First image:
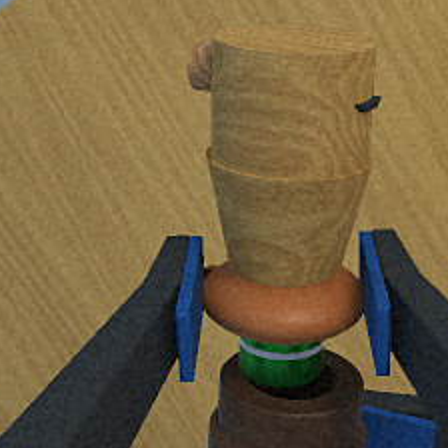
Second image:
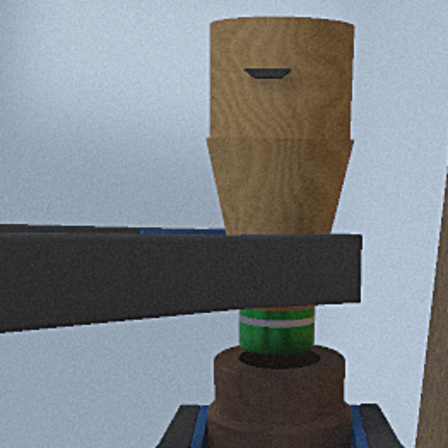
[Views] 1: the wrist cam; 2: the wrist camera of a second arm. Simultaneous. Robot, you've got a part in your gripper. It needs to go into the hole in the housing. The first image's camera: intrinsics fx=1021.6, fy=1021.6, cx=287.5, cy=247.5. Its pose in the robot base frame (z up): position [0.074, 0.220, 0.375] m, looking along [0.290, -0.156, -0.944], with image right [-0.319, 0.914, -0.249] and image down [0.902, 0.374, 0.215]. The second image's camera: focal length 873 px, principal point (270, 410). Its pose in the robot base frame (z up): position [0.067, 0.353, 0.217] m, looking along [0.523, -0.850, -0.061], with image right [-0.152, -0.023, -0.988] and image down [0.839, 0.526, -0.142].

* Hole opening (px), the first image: (292, 376)
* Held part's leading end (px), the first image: (280, 367)
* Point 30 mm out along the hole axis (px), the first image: (304, 221)
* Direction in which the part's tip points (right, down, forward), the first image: [-0.04, 0.93, 0.37]
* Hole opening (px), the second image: (279, 357)
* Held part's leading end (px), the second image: (276, 346)
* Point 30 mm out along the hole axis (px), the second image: (279, 201)
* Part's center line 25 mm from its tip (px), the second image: (278, 218)
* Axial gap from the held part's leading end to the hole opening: 2 mm
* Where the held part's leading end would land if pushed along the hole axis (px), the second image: (276, 354)
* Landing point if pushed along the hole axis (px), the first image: (279, 375)
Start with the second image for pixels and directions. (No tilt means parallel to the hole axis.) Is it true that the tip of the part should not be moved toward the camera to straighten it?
Yes
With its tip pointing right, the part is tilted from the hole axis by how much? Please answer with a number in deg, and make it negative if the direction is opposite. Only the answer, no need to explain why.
-1
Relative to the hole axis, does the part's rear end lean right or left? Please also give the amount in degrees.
1 degree right
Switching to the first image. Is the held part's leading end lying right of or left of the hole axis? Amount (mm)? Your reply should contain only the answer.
2 mm left
